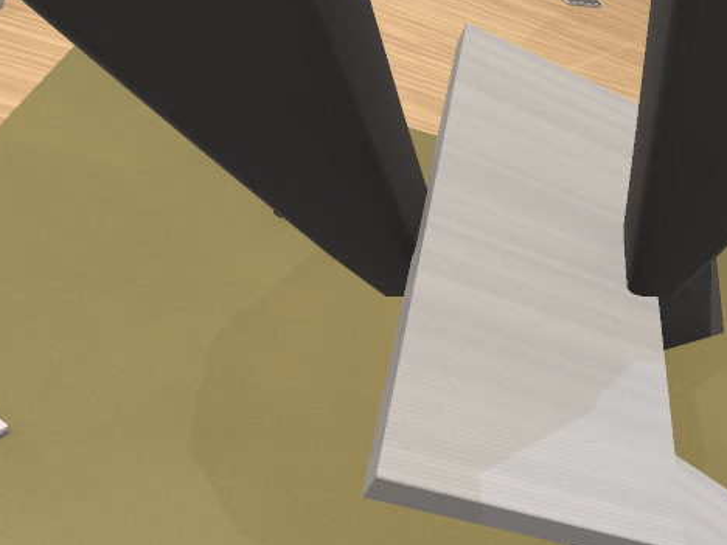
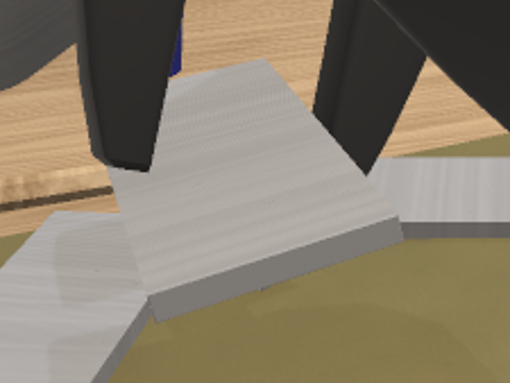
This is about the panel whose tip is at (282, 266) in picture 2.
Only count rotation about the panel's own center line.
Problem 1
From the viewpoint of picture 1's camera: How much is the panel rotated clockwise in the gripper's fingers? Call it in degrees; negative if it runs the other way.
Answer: 28
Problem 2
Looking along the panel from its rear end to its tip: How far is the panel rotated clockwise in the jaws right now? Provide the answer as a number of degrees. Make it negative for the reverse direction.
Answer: 28
